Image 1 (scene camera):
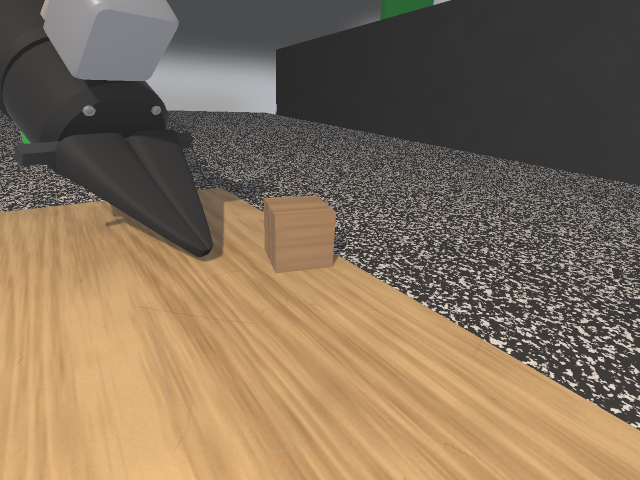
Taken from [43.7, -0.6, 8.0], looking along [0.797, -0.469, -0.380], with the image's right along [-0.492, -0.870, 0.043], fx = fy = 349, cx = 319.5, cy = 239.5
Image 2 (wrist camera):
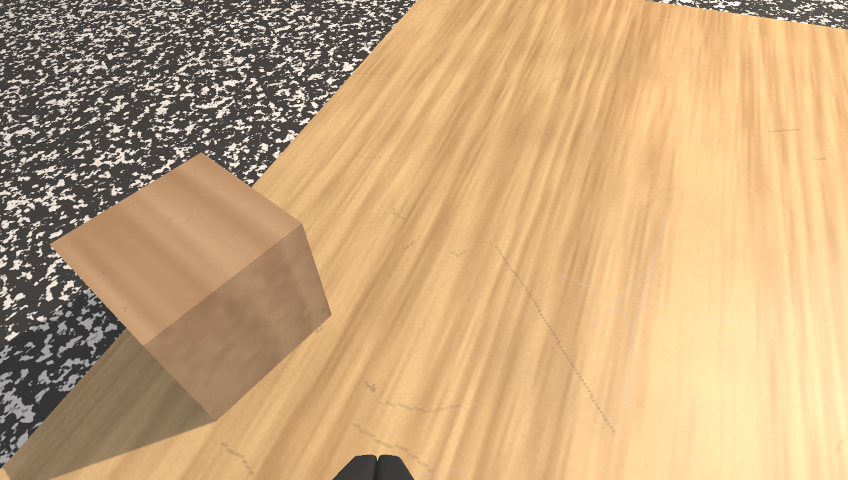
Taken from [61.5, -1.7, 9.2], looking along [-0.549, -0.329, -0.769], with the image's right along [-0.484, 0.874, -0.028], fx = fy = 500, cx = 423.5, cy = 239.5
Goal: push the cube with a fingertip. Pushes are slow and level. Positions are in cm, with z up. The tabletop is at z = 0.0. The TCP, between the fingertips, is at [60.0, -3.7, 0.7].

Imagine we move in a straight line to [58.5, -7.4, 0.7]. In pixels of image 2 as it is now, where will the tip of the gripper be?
[260, 309]

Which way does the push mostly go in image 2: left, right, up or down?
up

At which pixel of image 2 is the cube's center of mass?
[208, 284]

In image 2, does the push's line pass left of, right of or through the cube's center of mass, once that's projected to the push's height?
Right of it

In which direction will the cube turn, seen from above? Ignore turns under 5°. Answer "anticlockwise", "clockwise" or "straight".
anticlockwise

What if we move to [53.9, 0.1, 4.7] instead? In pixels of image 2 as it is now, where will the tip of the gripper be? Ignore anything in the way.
[809, 120]

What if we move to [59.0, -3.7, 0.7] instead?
[406, 419]
